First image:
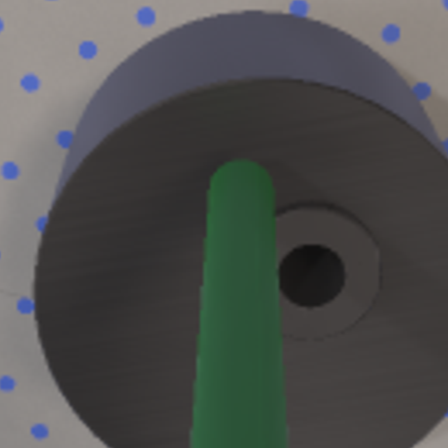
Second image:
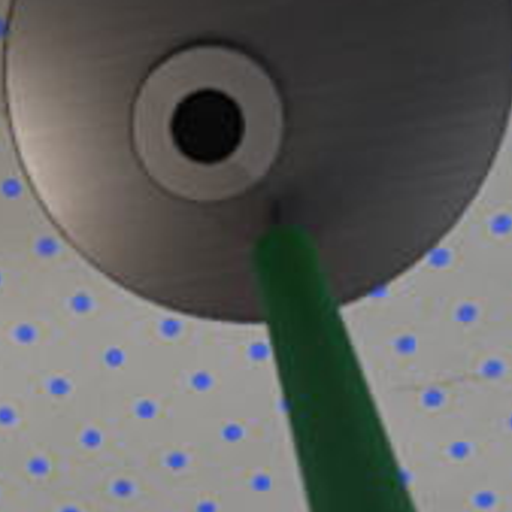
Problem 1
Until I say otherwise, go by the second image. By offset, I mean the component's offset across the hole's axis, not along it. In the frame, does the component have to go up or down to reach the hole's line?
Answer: It has to go up in the frame.
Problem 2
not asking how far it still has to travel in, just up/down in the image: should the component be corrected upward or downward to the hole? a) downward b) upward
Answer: b
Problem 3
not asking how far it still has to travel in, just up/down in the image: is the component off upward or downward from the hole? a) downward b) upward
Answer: a
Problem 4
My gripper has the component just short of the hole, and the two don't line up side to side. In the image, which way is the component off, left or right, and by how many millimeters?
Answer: Right, 10.6 mm
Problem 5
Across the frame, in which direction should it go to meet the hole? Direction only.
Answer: left
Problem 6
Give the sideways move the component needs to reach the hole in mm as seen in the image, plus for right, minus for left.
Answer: -10.6 mm
